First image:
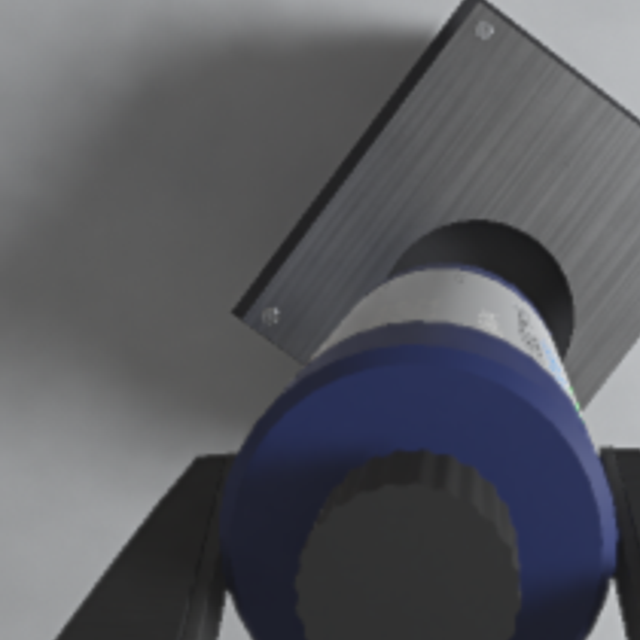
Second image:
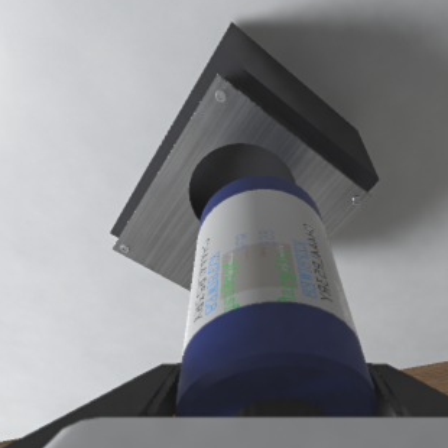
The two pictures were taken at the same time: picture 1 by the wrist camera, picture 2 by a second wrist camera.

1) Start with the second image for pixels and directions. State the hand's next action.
Tilt the grasped item's tail end 4 deg to the left, pivoting on its leading end. Shift the grasped item 0.93 cm to the left and 0.64 cm away from the viewer. Then push it straight in.
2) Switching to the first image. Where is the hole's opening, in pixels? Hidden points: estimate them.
(476, 317)
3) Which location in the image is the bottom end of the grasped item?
(445, 371)
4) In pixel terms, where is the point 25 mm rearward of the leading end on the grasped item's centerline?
(440, 399)
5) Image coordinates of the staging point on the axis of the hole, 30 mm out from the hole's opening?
(484, 338)
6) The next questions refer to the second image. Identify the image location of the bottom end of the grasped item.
(261, 231)
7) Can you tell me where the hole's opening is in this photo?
(243, 197)
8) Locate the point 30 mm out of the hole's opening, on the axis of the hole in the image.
(239, 228)
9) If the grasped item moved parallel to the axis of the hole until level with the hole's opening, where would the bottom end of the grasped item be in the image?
(263, 187)
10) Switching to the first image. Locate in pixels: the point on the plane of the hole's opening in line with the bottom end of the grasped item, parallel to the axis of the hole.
(441, 336)
